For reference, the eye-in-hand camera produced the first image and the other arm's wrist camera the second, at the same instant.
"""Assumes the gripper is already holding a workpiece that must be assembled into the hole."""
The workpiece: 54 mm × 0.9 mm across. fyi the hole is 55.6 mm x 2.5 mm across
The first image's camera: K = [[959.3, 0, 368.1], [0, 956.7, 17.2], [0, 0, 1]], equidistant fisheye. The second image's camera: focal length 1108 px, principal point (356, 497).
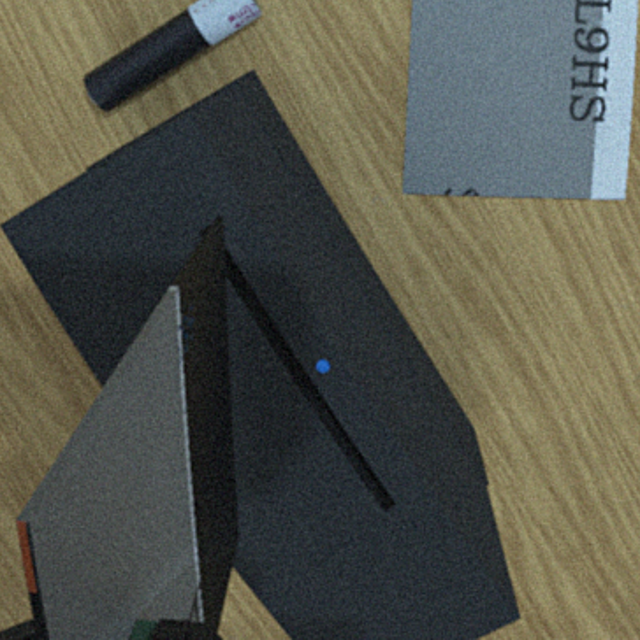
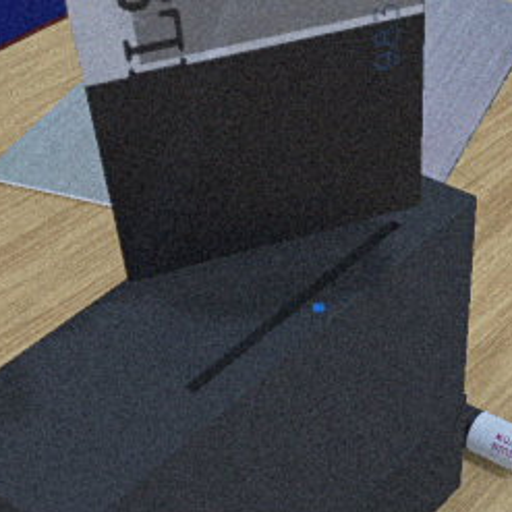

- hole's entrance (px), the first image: (300, 377)
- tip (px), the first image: (227, 386)
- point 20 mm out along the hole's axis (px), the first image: (291, 432)
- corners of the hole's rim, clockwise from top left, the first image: (198, 231), (211, 224), (397, 505), (383, 511)
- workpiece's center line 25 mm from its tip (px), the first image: (202, 461)
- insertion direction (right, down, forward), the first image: [-0.01, -0.02, 1.00]
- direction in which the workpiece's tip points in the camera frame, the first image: [-0.01, -0.02, 1.00]
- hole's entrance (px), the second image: (300, 300)
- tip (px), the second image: (278, 241)
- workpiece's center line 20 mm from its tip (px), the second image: (269, 138)
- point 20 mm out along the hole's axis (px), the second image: (292, 200)
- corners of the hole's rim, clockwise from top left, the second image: (183, 387), (390, 220), (401, 224), (194, 393)
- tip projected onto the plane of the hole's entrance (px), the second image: (280, 265)
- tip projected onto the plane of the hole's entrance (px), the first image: (232, 374)
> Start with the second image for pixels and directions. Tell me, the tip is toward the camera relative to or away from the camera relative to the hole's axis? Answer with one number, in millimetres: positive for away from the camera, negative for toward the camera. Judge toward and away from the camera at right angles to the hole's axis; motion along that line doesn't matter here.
10.3
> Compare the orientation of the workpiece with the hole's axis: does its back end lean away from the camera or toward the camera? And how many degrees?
0 degrees
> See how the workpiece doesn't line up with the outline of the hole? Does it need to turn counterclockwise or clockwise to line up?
counterclockwise
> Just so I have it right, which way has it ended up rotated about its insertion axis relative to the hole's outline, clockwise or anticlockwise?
Clockwise
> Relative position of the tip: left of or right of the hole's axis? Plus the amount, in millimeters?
2.9 mm left
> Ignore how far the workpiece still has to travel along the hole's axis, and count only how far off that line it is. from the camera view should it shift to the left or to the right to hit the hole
to the right
